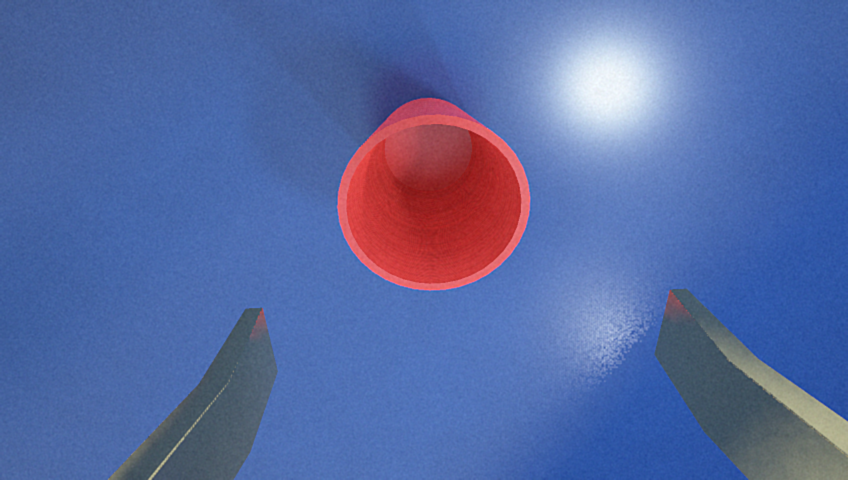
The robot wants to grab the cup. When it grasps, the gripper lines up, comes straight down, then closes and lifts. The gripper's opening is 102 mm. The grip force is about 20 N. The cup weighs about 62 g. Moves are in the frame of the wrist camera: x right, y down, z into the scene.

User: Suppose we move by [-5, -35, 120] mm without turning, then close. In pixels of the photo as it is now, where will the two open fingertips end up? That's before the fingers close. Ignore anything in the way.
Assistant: [334, 222] and [535, 213]

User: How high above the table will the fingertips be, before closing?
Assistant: 44 mm

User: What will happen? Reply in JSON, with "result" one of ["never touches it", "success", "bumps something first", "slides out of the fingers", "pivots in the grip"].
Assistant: {"result": "success"}
